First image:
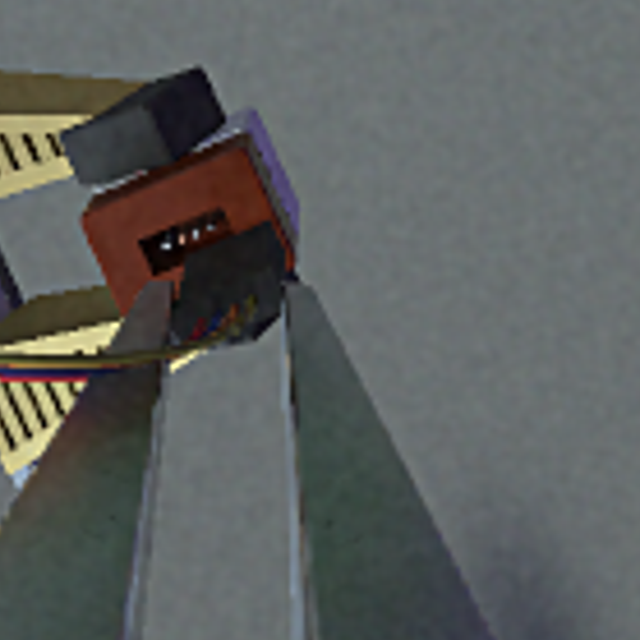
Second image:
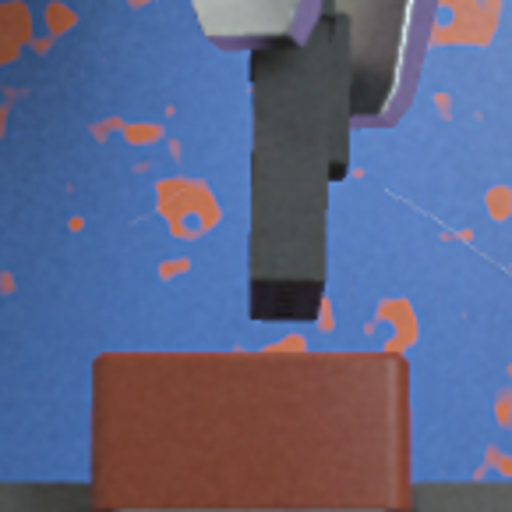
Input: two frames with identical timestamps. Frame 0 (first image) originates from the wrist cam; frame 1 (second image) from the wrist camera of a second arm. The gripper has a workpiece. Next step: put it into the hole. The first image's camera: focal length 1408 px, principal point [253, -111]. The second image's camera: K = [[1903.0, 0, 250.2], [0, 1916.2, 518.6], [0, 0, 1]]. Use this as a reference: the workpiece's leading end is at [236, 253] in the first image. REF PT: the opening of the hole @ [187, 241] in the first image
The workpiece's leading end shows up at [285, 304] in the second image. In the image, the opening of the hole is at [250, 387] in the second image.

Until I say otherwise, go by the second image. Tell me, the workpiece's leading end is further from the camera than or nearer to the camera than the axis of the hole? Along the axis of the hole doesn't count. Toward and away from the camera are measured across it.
Further
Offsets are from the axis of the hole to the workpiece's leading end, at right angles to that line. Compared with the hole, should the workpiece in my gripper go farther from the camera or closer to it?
It should go closer to the camera.
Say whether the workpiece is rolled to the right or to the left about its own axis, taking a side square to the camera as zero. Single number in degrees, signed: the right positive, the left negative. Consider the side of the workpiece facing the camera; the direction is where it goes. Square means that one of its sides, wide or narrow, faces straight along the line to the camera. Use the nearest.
+1
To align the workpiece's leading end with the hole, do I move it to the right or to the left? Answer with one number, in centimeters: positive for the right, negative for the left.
-0.21
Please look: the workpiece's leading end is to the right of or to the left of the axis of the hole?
Right
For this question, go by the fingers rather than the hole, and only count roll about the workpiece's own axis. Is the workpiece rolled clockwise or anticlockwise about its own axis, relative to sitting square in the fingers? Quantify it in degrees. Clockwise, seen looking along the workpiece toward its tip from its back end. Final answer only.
Anticlockwise, 27°
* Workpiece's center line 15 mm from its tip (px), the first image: [229, 300]
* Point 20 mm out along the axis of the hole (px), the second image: [250, 49]
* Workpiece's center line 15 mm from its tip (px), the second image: [289, 65]
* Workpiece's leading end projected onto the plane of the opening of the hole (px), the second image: [285, 403]
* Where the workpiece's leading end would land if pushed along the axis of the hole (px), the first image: [239, 237]
